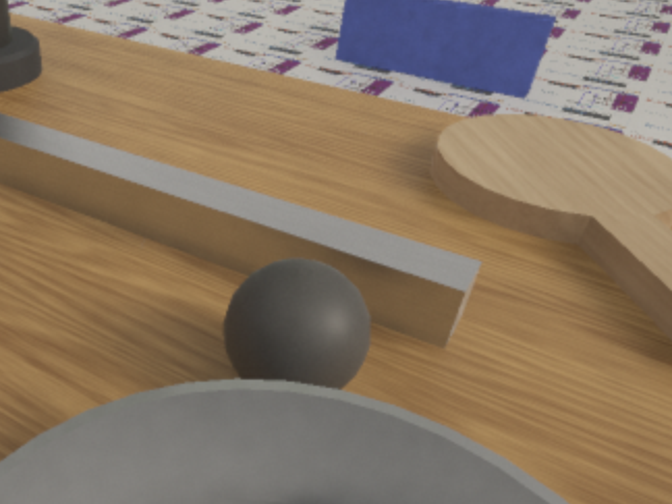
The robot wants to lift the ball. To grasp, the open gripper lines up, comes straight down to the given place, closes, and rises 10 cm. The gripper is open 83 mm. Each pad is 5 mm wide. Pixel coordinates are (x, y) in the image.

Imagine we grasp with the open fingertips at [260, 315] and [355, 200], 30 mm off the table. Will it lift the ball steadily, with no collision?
No
